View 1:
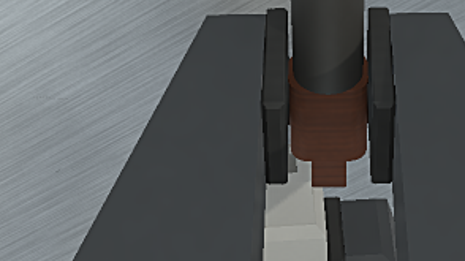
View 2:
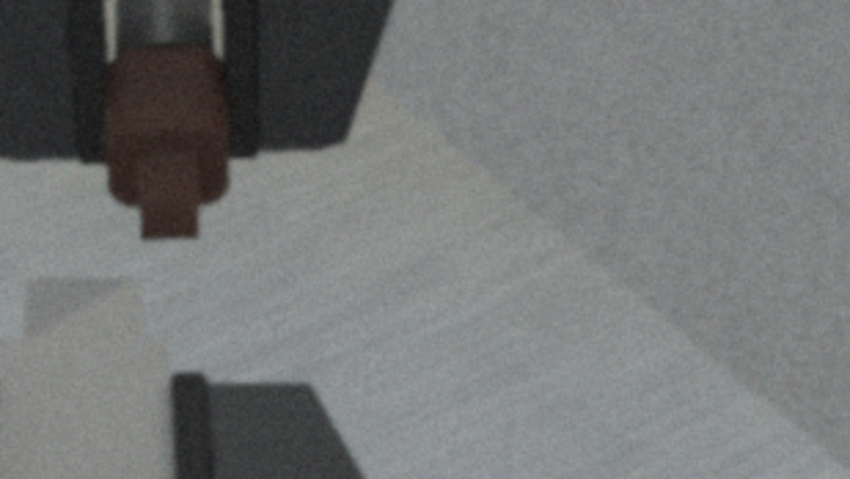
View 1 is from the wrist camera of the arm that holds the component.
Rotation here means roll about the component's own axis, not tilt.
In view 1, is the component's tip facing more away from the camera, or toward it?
Away
